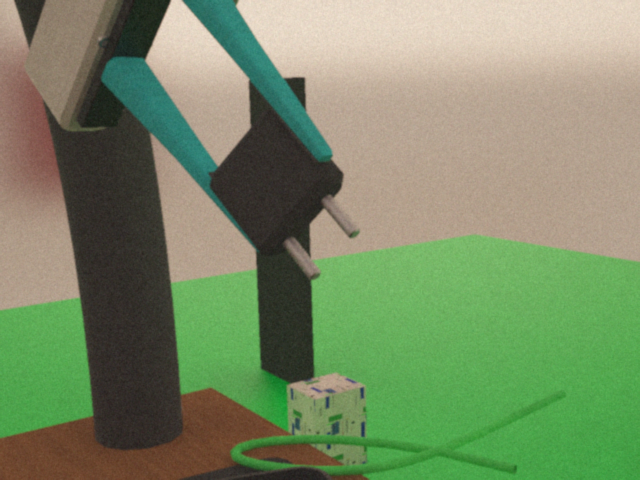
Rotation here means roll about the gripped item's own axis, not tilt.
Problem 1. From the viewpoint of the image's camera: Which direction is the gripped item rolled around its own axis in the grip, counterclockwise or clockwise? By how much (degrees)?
17 degrees clockwise

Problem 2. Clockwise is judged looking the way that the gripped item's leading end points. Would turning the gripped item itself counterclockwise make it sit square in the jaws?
No

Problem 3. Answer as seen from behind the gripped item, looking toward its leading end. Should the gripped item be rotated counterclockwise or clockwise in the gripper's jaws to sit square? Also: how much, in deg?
17 degrees clockwise
